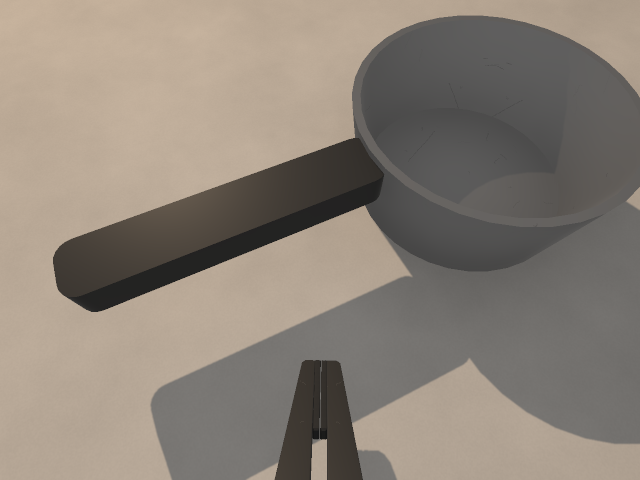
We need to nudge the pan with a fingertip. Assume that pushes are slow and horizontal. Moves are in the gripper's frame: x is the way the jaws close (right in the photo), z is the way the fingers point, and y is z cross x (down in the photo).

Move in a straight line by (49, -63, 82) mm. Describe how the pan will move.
It slides, and turns clockwise by about 15° (seen from above).
